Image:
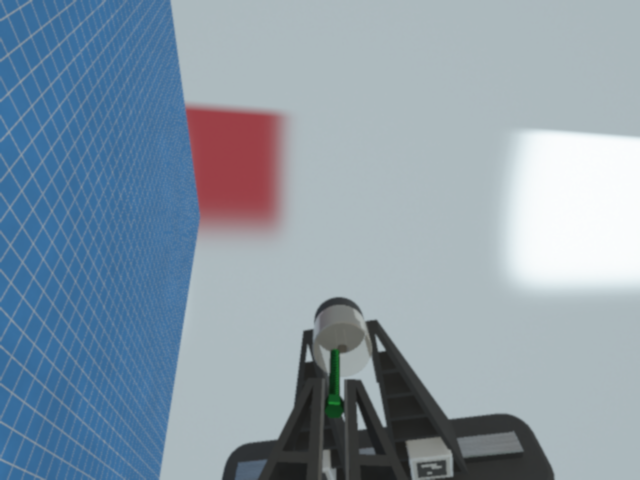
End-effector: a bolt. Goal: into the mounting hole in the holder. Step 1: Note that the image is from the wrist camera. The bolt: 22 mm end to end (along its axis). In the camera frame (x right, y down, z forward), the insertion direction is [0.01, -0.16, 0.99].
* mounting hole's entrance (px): [342, 350]
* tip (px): [334, 352]
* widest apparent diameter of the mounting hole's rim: 11 px
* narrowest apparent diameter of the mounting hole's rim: 10 px
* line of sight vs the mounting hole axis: 27°
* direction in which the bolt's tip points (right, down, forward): [0.05, -0.32, 0.95]
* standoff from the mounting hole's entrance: 1.7 mm
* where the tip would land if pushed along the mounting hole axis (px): [334, 349]
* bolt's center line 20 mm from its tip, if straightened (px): [337, 391]

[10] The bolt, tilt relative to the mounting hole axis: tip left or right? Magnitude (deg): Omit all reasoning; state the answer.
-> right, 3°

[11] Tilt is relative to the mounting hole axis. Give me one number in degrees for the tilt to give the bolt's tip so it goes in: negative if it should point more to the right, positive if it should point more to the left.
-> +3°

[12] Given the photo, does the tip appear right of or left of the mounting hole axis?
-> left

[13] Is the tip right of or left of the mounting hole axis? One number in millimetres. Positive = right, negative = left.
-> -2.3

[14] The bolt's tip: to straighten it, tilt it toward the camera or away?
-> Away, by 9°.

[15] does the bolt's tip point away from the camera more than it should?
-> no
